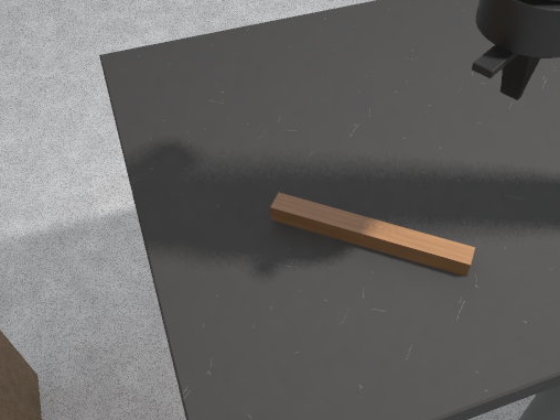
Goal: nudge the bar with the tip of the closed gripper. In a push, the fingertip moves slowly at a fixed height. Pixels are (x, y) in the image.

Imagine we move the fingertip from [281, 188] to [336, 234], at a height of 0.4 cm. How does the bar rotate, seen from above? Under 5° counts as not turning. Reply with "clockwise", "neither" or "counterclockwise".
counterclockwise
